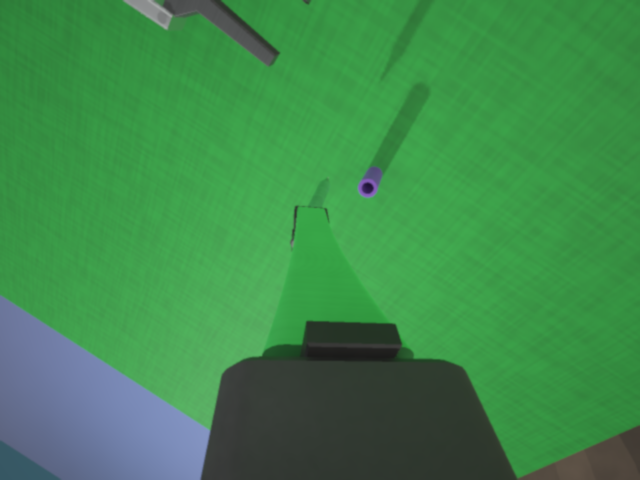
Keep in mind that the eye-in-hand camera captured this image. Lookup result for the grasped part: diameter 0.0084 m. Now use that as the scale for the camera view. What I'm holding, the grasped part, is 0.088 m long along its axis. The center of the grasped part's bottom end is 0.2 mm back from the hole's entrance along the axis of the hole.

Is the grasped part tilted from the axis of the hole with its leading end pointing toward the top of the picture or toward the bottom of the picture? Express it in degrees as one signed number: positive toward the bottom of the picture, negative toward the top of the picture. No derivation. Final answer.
-9.5

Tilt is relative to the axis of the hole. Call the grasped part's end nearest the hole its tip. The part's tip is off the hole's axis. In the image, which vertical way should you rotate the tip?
Down
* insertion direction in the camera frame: [0.26, -0.41, 0.87]

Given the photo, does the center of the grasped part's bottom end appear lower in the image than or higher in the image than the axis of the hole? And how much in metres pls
0.0063 m higher

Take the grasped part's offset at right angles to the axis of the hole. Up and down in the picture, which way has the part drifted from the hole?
Up
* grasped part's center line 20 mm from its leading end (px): (323, 188)
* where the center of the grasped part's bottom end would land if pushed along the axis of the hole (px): (328, 177)
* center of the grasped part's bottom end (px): (328, 177)
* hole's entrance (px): (367, 188)
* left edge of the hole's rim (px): (361, 187)
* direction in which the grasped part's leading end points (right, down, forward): [0.20, -0.56, 0.81]
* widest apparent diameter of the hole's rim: 12 px
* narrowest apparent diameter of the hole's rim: 12 px
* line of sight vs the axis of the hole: 16.5°
